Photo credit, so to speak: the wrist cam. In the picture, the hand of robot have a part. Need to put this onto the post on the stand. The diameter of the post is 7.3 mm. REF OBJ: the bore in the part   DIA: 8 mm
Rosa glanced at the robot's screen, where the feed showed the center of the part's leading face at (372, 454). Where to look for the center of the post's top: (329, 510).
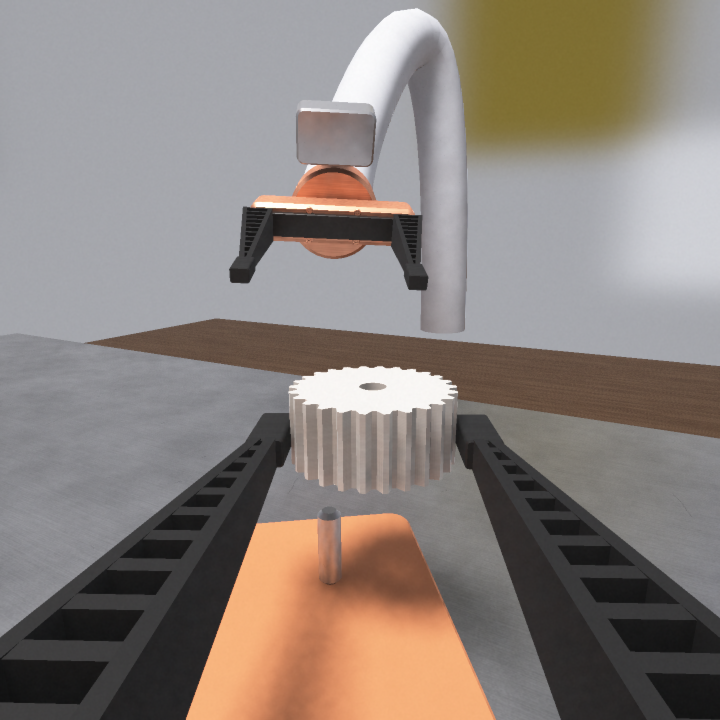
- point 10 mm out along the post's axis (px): (328, 480)
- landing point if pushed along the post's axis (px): (372, 511)
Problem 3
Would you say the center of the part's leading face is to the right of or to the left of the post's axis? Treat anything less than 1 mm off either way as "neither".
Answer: right
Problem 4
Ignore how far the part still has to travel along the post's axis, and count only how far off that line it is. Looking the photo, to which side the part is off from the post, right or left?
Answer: Right
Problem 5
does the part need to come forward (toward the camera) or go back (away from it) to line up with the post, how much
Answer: back, 0.9 mm
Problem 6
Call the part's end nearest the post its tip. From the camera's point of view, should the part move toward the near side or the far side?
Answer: Toward the far side.
